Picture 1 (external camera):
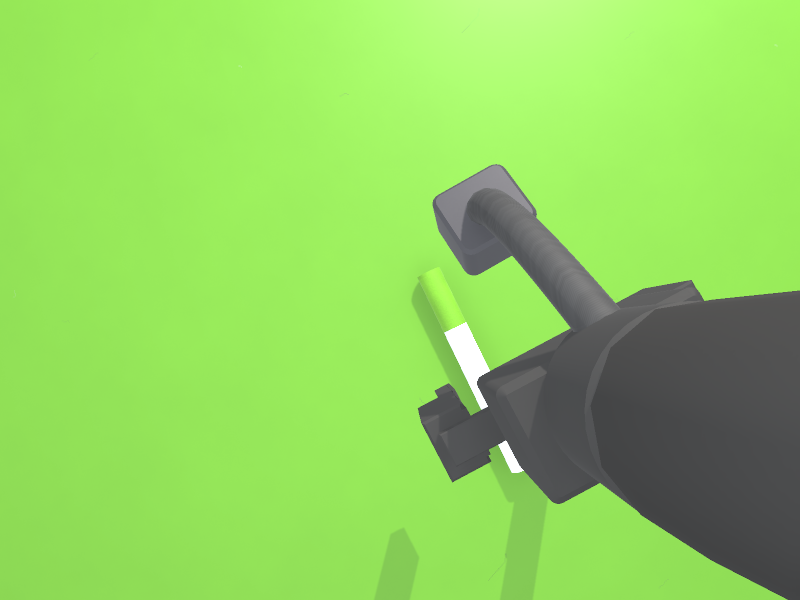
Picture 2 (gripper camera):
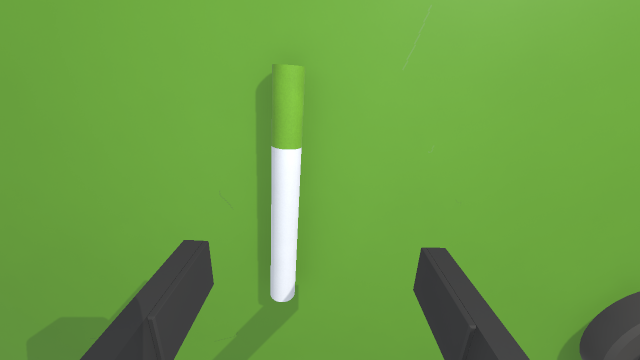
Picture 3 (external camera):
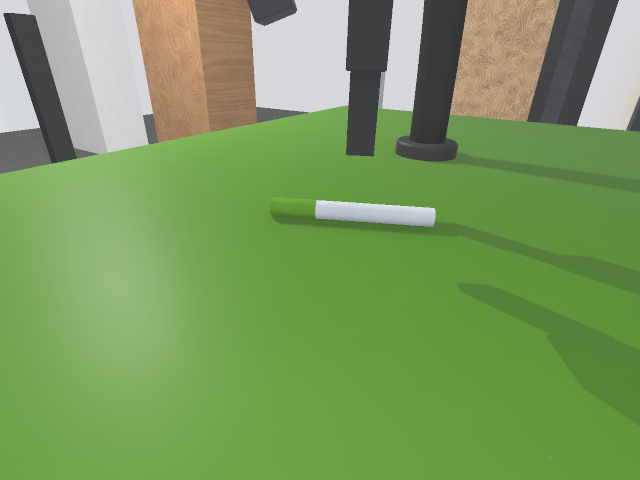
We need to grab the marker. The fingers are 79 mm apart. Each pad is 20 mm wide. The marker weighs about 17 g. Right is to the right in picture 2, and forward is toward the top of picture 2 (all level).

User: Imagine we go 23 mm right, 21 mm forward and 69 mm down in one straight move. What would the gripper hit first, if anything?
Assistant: The marker
